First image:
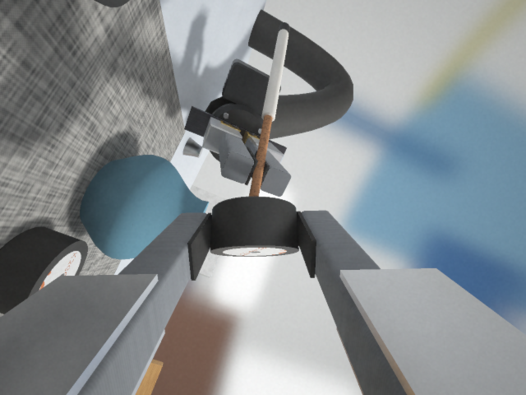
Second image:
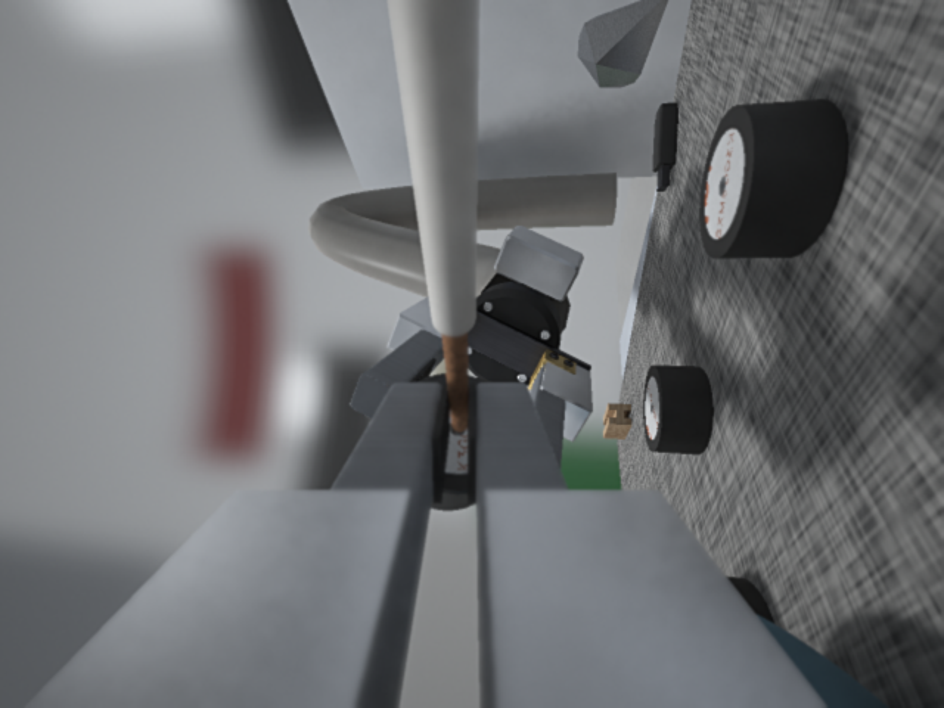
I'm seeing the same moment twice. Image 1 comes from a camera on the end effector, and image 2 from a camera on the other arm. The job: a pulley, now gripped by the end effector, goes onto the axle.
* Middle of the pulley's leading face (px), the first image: (254, 209)
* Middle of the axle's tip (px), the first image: (253, 196)
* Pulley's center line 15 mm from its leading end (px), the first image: (254, 240)
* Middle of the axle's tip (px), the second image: (460, 423)
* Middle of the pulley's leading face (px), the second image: (457, 427)
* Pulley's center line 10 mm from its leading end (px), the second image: (452, 440)
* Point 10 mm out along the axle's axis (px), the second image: (461, 435)
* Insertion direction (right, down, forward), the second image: [0.00, -0.50, -0.87]
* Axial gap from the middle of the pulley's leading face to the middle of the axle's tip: 7.3 mm
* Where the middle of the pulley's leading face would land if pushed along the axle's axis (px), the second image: (456, 419)
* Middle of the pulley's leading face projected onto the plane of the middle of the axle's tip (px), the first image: (256, 196)

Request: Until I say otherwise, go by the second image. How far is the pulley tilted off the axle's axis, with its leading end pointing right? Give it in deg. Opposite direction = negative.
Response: 12

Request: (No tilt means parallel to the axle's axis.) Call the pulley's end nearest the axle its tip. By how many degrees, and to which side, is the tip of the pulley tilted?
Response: 12° to the right

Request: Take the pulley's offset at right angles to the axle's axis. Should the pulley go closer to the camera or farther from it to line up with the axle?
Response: Closer

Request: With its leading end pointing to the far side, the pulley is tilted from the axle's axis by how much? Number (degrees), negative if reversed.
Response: 2

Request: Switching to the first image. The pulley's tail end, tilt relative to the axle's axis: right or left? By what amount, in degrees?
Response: 10 deg right

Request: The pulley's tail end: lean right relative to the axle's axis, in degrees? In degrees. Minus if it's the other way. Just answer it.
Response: 10

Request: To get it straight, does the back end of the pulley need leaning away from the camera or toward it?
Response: Toward the camera

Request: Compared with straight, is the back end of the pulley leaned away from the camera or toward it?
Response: Away from the camera
